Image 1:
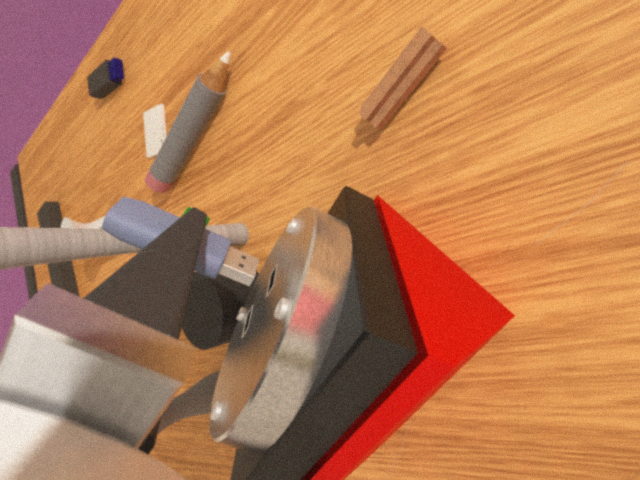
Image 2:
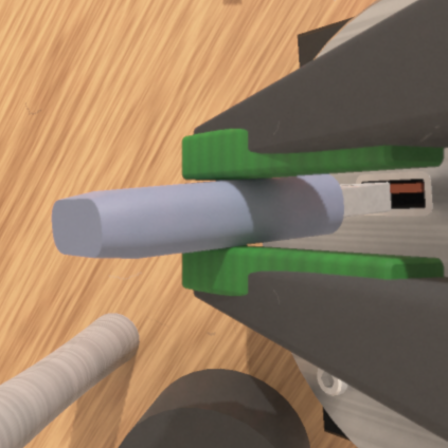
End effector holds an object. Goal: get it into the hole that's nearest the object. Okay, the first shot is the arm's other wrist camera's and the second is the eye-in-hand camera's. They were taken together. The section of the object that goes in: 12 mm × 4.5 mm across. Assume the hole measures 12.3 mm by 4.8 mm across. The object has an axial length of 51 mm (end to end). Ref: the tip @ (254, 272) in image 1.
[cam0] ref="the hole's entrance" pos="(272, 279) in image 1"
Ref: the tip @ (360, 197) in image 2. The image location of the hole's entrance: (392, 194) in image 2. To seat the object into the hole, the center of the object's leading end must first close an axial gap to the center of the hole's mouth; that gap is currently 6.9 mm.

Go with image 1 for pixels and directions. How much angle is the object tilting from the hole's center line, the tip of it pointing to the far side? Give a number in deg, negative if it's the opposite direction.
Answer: 0
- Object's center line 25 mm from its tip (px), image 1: (188, 244)
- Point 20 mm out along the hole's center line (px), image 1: (220, 257)
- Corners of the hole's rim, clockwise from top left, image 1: (276, 265), (273, 285), (267, 294), (271, 274)
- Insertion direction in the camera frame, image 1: [0.88, 0.41, 0.24]
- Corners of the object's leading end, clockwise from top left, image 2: (330, 185), (390, 182), (392, 211), (332, 211)
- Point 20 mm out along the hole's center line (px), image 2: (295, 204)
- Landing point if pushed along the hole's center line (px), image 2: (392, 194)
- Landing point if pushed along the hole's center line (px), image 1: (272, 279)
